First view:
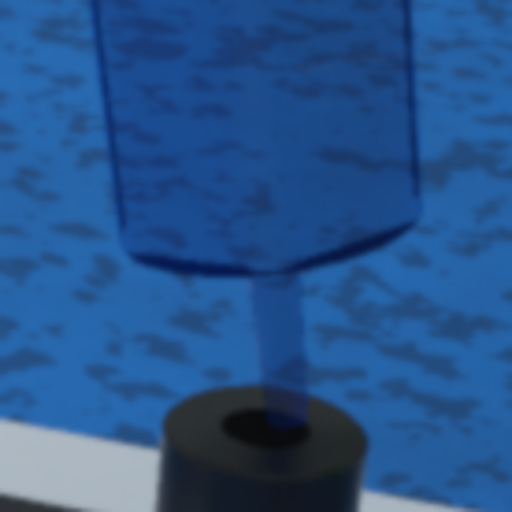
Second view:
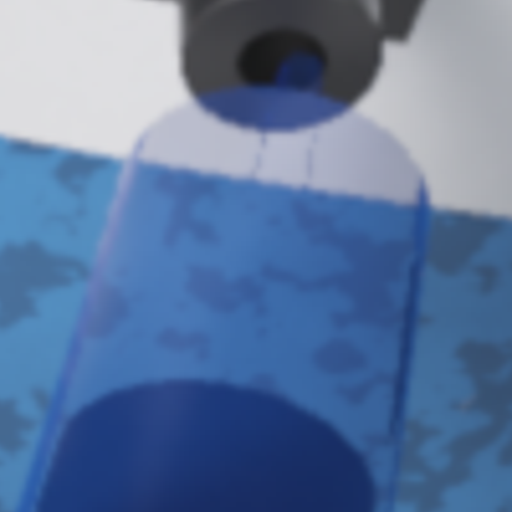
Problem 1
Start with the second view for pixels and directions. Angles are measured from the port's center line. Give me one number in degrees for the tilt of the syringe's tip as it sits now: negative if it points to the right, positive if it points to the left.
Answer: -11°

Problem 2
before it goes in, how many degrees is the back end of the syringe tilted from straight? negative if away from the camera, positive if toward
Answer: +3°

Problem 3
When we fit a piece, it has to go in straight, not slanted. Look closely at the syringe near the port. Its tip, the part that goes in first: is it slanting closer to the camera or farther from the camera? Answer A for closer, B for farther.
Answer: B

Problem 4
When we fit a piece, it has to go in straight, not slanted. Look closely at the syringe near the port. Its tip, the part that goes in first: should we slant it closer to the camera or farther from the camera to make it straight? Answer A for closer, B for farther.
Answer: A

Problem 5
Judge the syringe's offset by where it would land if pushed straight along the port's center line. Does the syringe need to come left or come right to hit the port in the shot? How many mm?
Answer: Left, 2 mm

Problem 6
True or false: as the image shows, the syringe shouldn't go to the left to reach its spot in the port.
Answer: False

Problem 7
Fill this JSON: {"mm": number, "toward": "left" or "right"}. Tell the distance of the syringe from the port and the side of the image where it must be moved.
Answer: {"mm": 2, "toward": "left"}
